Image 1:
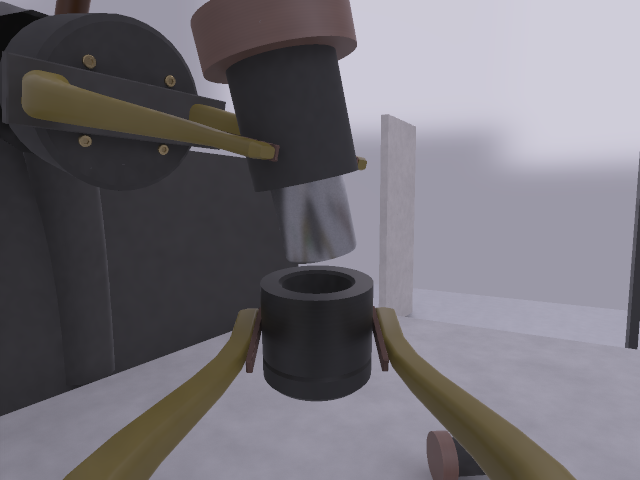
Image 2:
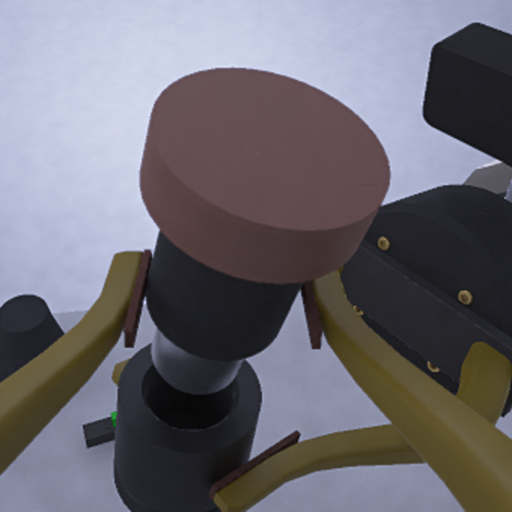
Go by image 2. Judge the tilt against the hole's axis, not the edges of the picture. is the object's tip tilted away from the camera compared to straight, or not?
yes

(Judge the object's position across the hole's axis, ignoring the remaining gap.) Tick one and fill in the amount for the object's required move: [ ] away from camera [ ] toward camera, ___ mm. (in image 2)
Toward camera, 2 mm

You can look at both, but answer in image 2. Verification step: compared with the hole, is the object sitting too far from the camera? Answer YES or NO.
YES

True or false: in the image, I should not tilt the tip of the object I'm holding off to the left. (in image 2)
True

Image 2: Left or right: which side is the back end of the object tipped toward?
Right

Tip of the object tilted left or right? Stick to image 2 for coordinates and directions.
Left
